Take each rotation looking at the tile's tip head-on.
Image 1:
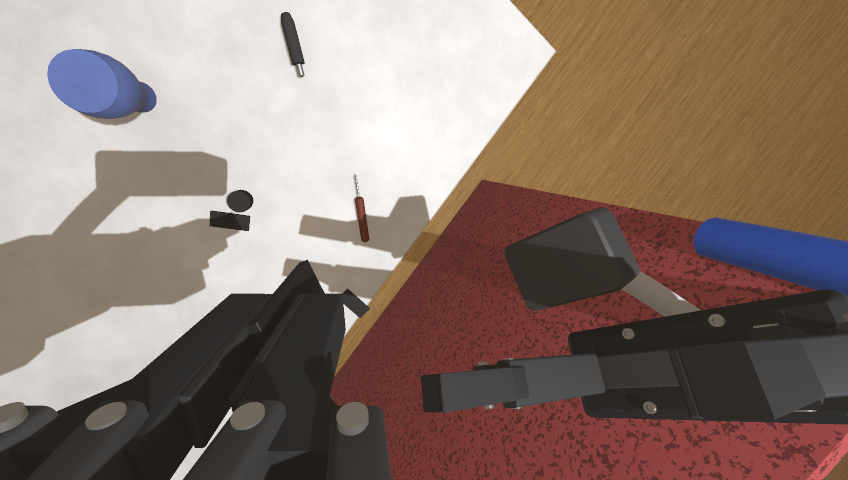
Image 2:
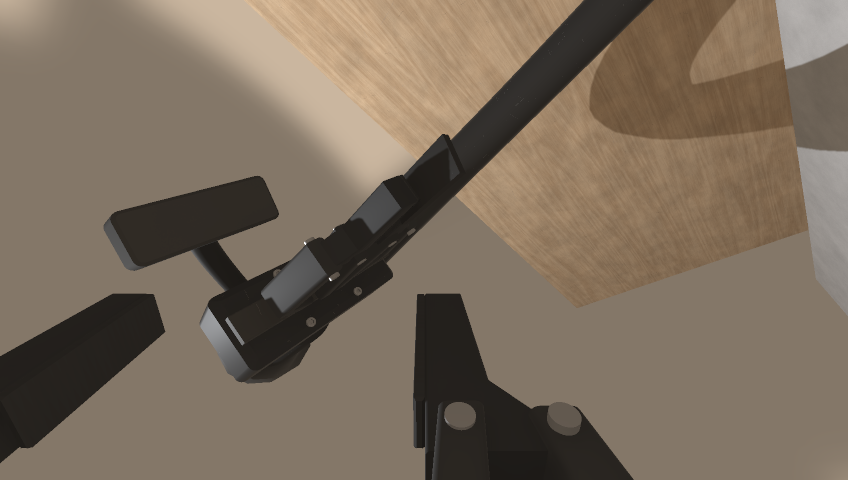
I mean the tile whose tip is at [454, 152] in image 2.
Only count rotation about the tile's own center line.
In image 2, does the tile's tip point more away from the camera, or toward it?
Toward
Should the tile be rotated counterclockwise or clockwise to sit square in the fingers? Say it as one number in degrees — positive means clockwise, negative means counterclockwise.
-20
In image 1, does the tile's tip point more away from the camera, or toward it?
Away
